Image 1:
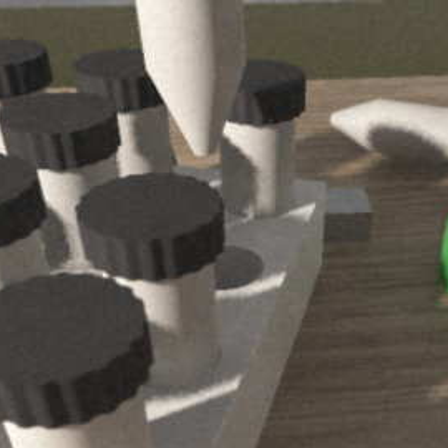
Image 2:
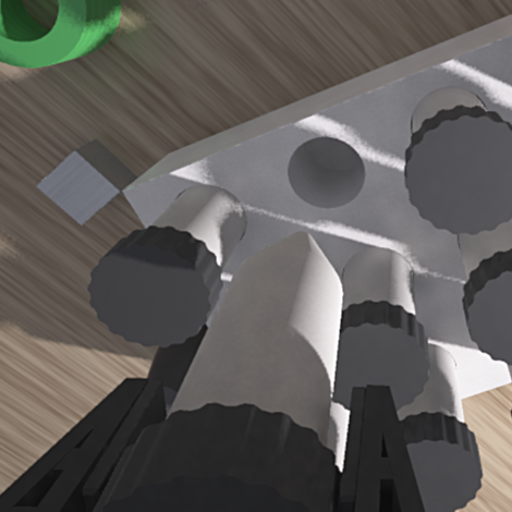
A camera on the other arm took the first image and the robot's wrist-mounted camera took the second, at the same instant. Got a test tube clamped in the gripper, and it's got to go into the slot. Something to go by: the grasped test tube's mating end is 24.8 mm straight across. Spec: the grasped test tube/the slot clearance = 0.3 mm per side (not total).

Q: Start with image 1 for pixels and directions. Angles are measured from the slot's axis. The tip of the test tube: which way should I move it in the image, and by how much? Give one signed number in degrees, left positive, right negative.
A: 1.5°

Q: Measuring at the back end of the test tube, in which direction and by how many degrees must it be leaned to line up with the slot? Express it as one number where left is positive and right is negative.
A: -1.5°

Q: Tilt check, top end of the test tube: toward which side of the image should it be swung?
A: Right

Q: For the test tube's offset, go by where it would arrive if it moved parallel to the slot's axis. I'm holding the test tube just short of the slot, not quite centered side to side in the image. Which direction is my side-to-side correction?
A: Rightward.

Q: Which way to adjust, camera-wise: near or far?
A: Near.

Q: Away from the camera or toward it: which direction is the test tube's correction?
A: Toward the camera.

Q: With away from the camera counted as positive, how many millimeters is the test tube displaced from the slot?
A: 5.5 mm
